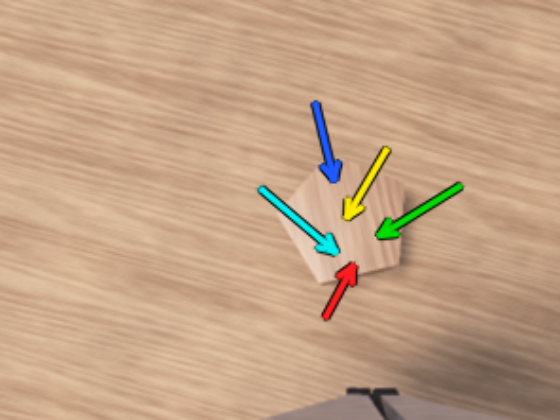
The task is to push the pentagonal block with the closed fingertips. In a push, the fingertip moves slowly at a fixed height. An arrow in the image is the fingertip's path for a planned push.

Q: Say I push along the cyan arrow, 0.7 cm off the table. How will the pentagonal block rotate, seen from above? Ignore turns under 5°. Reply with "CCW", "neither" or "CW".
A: CCW
